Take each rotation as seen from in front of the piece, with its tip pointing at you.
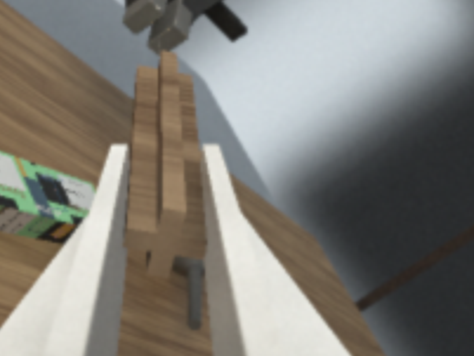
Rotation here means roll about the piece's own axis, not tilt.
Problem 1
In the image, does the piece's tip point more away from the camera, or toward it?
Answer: away
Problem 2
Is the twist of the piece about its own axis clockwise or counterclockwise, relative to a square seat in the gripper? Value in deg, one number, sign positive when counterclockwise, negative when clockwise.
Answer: 12
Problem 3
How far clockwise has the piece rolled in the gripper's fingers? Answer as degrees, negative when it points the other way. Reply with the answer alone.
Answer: -12
